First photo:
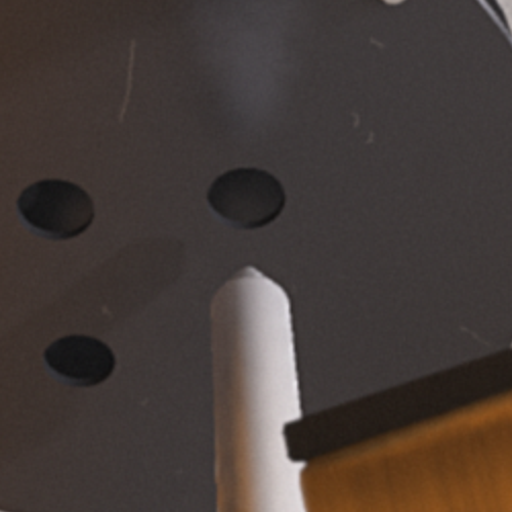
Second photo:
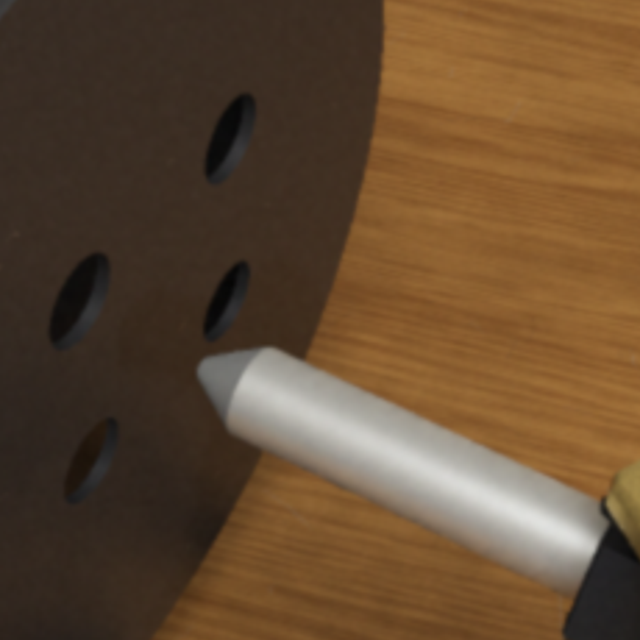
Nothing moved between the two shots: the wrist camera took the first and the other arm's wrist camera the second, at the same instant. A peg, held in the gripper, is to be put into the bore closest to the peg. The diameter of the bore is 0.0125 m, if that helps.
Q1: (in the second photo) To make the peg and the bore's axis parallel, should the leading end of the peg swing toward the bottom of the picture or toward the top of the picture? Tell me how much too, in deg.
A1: 0°
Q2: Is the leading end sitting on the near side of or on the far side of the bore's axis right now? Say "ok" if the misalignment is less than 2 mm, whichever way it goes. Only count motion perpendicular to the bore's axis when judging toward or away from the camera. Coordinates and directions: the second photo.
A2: ok
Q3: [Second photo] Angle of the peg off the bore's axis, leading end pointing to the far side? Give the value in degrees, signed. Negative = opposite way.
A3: 0
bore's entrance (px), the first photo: [245, 199]
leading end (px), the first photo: [247, 273]
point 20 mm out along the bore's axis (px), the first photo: [252, 290]
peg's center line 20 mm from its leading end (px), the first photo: [254, 381]
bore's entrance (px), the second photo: [80, 301]
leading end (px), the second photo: [203, 367]
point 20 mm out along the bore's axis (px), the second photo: [226, 371]
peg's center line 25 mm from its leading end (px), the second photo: [396, 460]
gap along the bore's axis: 17.2 mm
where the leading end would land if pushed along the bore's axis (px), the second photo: [78, 307]
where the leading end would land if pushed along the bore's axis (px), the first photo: [242, 196]
